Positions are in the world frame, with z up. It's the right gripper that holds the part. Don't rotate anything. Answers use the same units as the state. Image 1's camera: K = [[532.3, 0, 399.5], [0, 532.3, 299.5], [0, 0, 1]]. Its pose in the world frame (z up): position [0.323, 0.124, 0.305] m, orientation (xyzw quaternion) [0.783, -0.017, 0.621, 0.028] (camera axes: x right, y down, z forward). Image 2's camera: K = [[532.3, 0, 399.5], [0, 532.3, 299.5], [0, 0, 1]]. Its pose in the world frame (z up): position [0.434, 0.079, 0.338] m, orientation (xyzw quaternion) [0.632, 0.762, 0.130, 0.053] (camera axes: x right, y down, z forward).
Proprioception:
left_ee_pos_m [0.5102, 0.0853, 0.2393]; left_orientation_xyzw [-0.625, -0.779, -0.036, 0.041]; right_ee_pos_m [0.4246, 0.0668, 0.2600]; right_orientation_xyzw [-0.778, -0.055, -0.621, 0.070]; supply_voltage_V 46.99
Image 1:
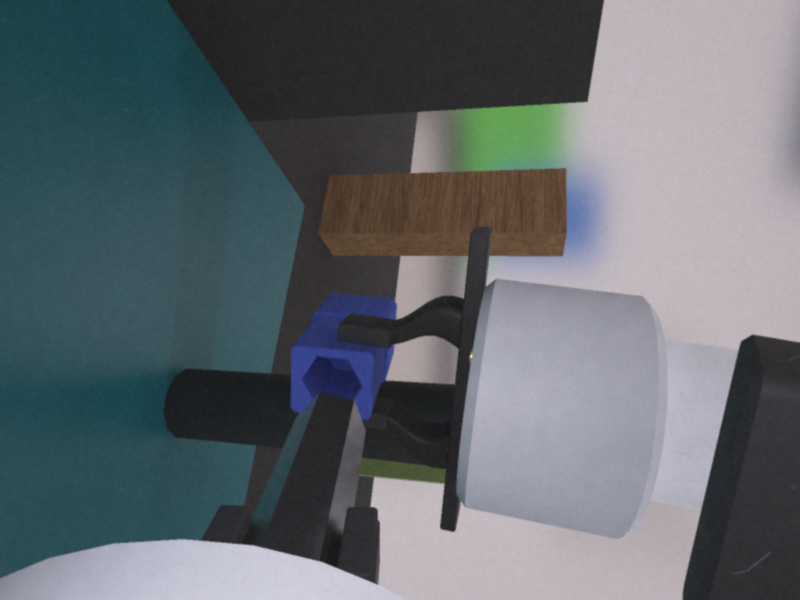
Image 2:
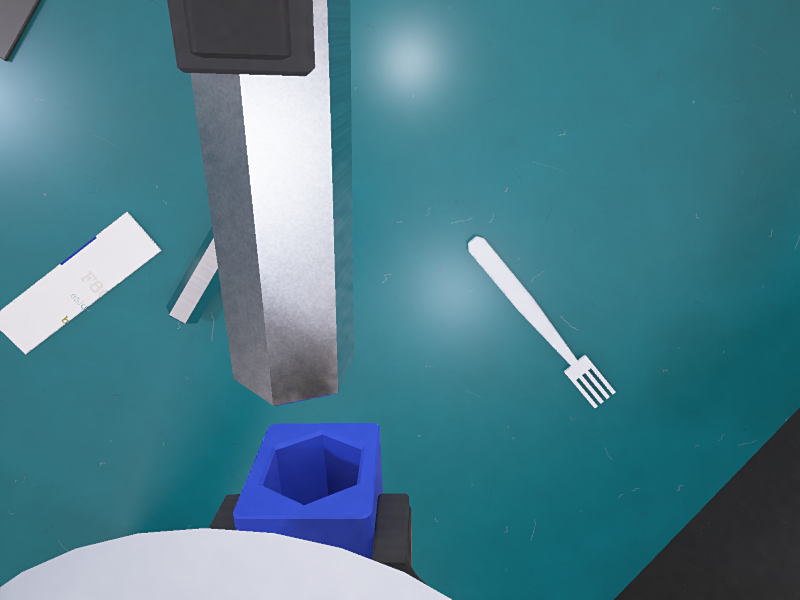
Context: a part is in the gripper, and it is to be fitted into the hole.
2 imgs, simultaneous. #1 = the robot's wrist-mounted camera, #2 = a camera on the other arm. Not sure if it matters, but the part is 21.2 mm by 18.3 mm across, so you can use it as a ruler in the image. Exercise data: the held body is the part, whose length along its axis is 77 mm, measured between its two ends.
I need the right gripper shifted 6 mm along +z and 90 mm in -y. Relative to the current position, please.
[0.0000, -0.0900, 0.0060]

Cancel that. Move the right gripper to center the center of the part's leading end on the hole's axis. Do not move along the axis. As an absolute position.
[0.4238, 0.0672, 0.2539]
